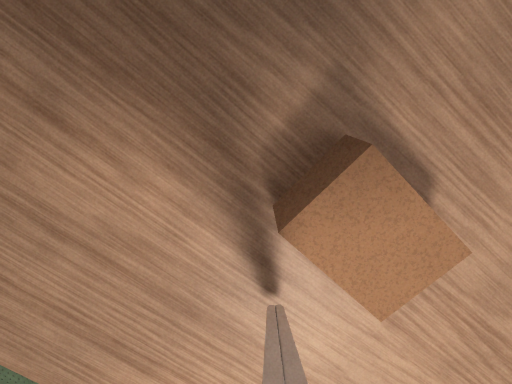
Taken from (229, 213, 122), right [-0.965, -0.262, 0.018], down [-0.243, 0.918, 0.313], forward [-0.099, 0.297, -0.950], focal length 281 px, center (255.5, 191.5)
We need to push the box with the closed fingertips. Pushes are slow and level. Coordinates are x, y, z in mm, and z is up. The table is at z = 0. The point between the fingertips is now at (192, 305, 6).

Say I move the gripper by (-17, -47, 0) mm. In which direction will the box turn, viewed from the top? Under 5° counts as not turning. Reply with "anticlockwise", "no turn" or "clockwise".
no turn
